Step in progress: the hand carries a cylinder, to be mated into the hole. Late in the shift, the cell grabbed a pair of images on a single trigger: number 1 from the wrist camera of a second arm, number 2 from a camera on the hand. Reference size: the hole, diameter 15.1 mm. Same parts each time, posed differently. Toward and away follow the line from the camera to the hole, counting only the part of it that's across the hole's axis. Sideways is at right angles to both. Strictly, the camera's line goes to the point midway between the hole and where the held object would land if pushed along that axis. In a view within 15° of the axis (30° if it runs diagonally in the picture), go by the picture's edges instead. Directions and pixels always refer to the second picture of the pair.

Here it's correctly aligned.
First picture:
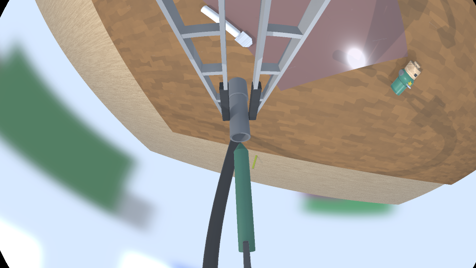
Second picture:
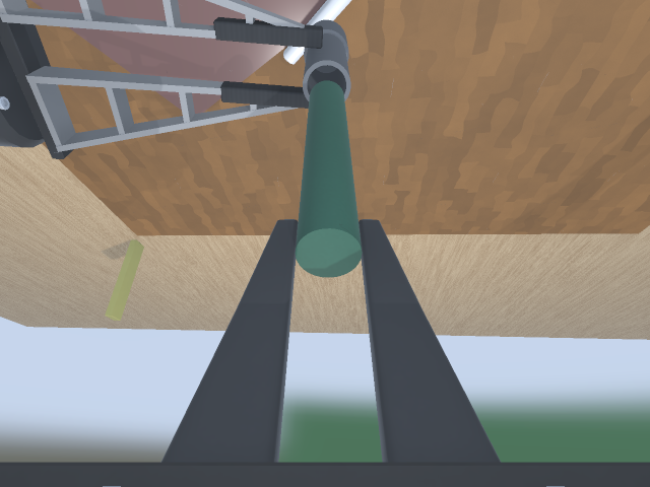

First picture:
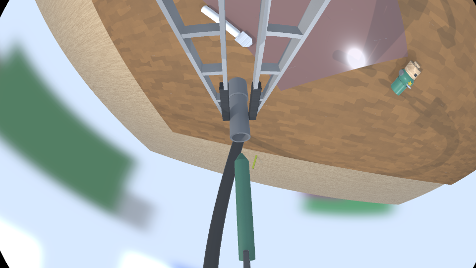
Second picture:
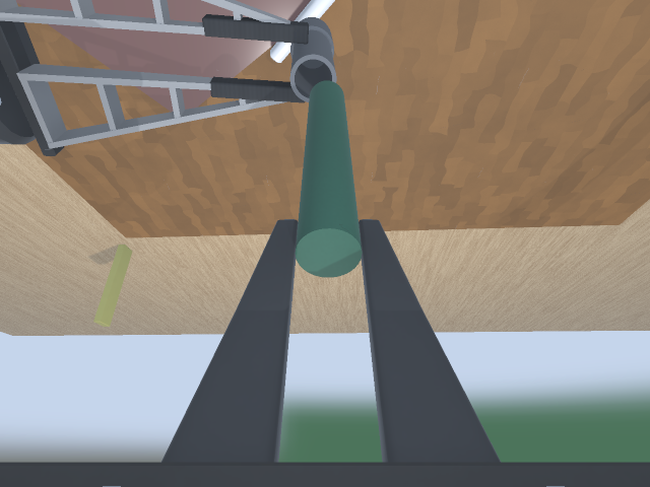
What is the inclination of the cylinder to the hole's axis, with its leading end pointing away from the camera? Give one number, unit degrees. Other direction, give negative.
0
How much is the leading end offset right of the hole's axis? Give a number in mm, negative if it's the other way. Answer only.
4.8

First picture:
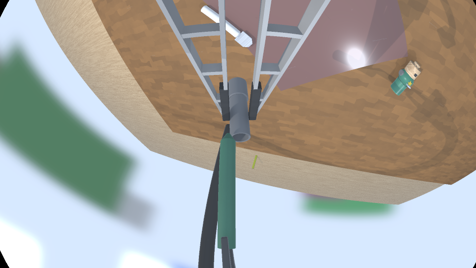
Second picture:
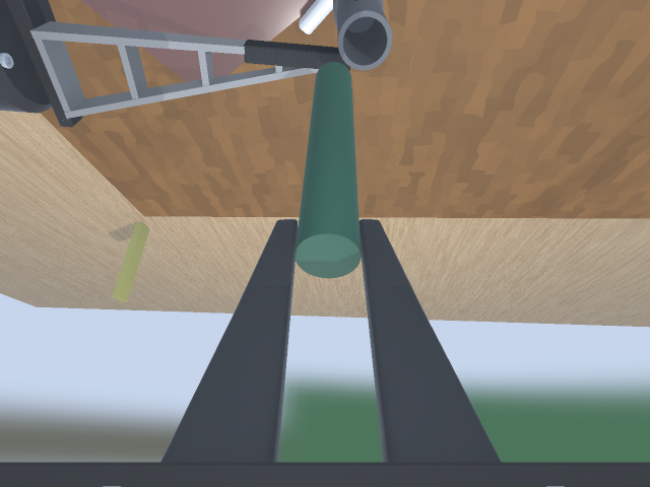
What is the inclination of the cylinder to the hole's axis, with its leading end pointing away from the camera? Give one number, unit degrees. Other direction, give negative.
-2
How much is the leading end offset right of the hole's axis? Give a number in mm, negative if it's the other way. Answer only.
-11.9

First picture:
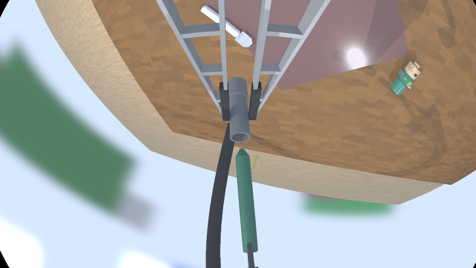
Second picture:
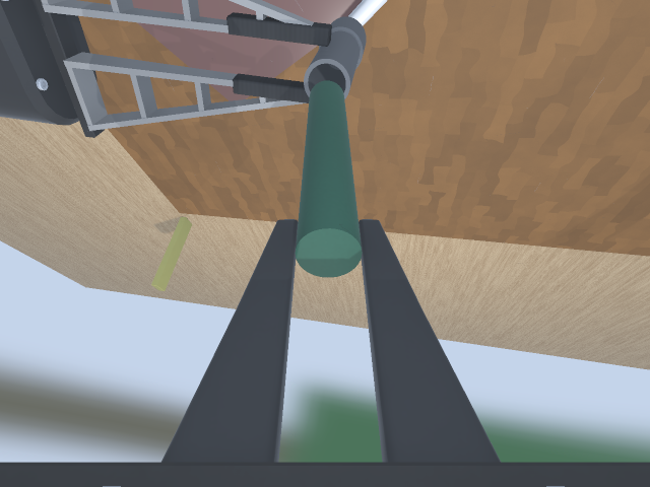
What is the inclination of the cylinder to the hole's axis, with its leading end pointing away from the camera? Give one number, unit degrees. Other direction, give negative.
4
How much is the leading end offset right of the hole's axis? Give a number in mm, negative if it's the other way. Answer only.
1.1
